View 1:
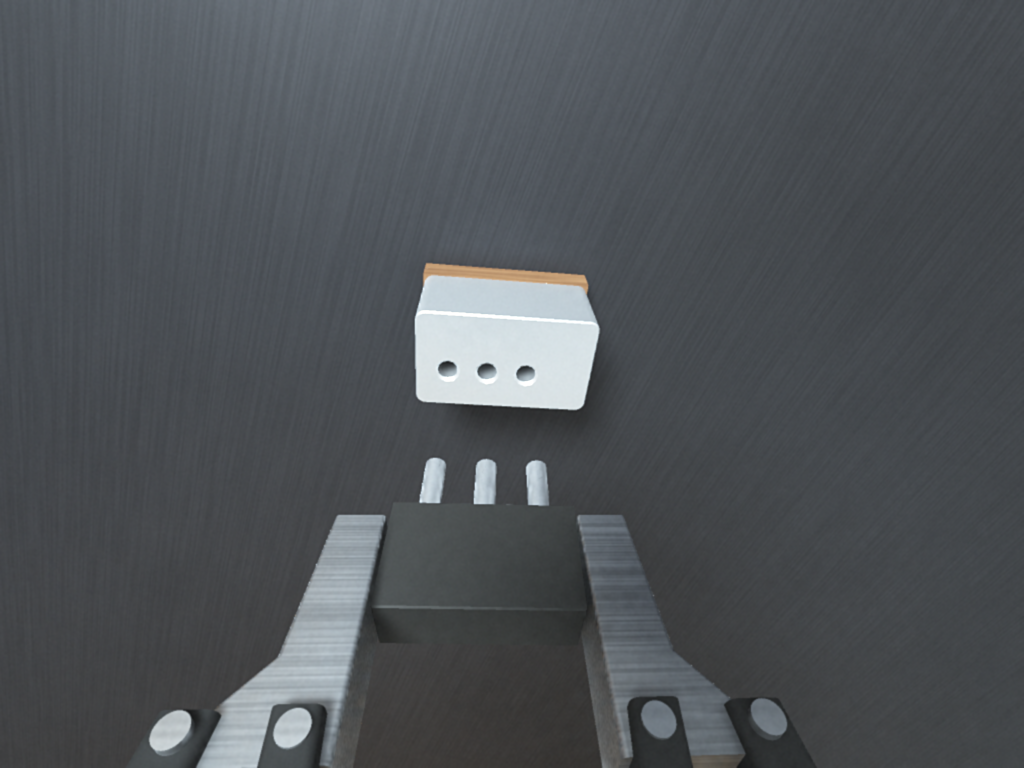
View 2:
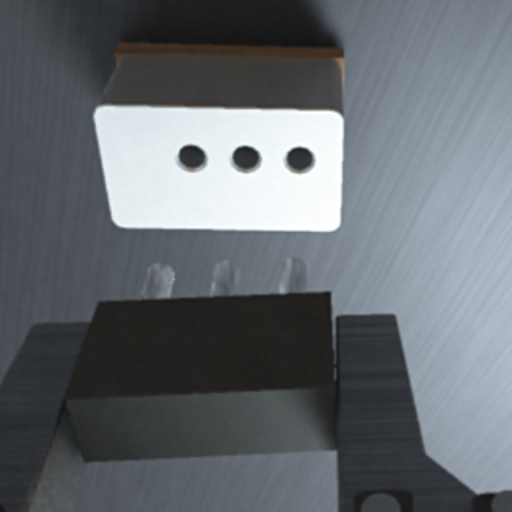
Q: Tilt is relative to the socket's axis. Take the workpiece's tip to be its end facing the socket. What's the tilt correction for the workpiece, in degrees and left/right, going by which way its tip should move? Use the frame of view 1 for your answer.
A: 2° left
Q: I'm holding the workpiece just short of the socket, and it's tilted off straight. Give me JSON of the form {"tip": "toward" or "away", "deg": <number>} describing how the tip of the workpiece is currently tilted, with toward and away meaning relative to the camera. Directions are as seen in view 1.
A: {"tip": "toward", "deg": 4}
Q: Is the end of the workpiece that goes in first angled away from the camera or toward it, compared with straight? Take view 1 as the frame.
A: toward
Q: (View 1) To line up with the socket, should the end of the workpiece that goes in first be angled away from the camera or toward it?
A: away
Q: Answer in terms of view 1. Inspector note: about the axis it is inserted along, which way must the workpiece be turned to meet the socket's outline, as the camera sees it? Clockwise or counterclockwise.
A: clockwise
